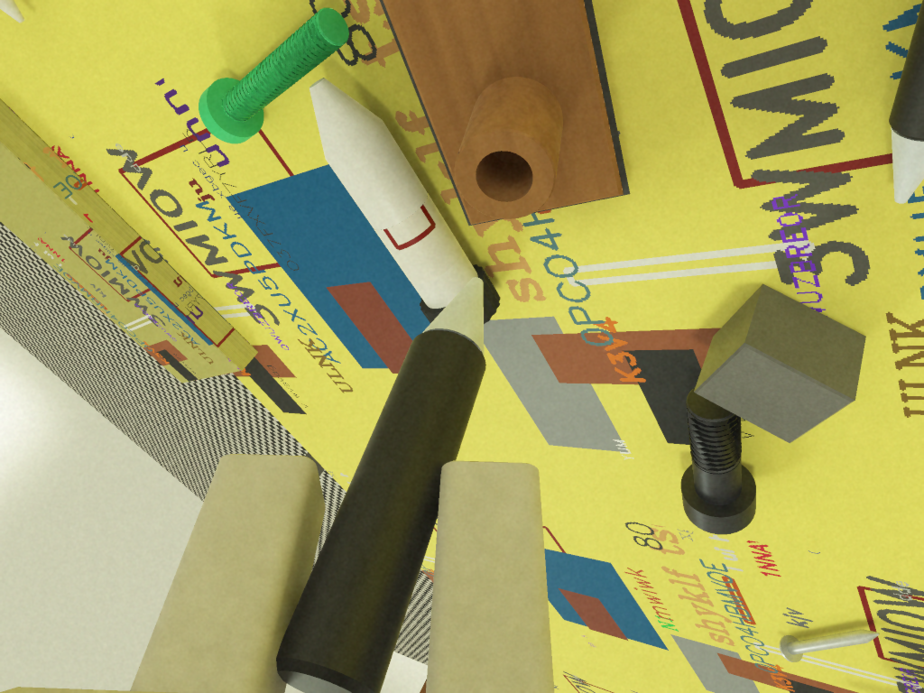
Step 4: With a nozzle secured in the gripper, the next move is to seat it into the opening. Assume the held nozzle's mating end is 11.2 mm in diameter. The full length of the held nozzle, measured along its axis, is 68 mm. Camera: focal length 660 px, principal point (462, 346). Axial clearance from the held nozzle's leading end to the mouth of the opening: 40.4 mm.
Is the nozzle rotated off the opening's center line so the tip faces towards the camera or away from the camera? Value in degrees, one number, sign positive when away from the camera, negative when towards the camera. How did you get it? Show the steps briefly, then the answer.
Tip at (476, 282)
50 mm back along its center line: (377, 542)
If it were straight, that would be at (414, 541)
The difference has a component of 12.2 px away from the camera
At about 3.7 px/mm, that's 12.2 / 3.7 = 3.3 mm
Its back end leans asin(3.3 / 50) = 4° that way, so its tip points towards the camera
Final answer: -4
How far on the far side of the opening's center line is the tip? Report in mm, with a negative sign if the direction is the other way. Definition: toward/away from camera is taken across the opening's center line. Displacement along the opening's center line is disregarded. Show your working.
Tip at (476, 282), opening at (504, 177)
Gap along the axis ≈ 40.4 mm
Pushed straight in, it lands at (505, 163)
Its miss has a component of 13.8 px towards the camera
Scale that way ≈ 4.05 px/mm
Offset = 13.8 / 4.05 = 3.4 mm
Final answer: -3.4
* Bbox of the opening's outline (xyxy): [475, 151, 532, 201]
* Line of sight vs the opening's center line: 32°
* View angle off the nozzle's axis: 45°
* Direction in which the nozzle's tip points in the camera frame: [0.27, -0.72, 0.64]
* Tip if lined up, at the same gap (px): (476, 296)
